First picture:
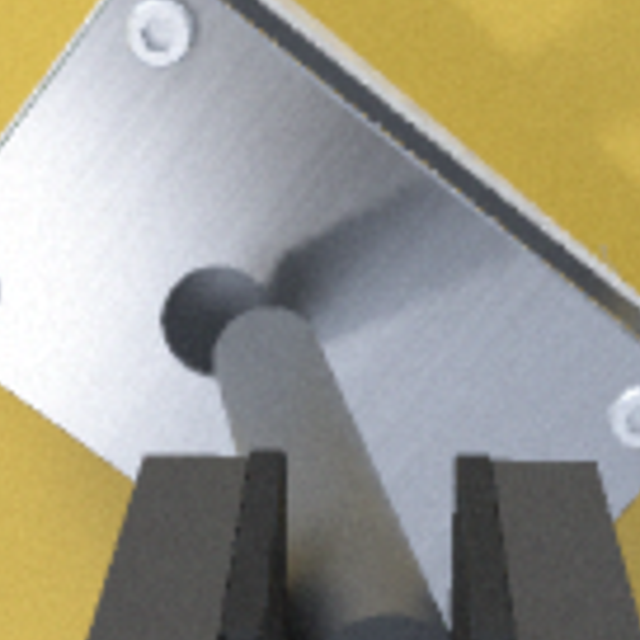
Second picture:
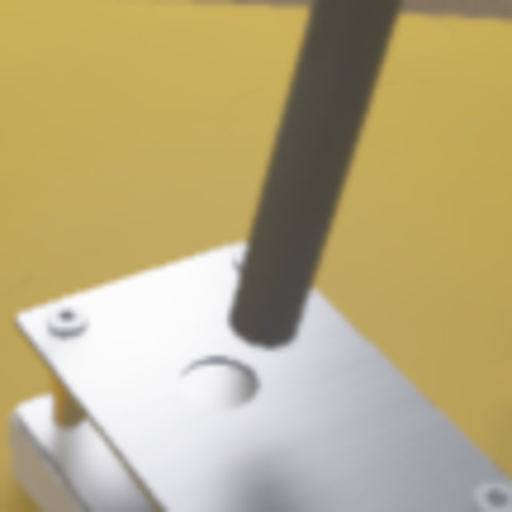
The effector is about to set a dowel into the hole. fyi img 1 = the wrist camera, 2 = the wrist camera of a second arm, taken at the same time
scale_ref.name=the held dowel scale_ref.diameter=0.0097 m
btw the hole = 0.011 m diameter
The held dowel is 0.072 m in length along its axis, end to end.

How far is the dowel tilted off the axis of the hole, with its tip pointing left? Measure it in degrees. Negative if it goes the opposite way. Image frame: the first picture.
8
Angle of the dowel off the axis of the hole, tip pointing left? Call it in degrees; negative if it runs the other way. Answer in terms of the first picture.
8
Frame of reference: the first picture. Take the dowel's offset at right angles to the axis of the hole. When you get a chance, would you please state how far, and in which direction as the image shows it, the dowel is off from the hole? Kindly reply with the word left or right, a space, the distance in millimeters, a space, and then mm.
right 5.1 mm
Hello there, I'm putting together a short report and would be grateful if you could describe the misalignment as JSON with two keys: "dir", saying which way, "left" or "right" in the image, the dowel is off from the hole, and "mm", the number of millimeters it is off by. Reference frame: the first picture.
{"dir": "right", "mm": 5.1}
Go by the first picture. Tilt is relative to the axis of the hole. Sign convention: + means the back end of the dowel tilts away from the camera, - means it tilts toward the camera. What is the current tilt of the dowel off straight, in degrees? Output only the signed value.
-2
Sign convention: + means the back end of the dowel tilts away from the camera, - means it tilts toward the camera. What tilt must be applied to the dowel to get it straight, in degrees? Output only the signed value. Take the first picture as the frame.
+2
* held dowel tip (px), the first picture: (267,360)
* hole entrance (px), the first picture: (219,322)
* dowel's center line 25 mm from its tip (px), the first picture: (298,445)
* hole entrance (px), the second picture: (219,382)
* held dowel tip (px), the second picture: (262,324)
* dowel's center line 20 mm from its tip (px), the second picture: (297,204)
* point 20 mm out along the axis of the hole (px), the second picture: (229,265)
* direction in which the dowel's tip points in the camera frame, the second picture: [-0.26, 0.77, 0.58]
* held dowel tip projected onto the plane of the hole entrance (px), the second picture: (255,393)
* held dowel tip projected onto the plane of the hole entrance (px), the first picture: (273,325)
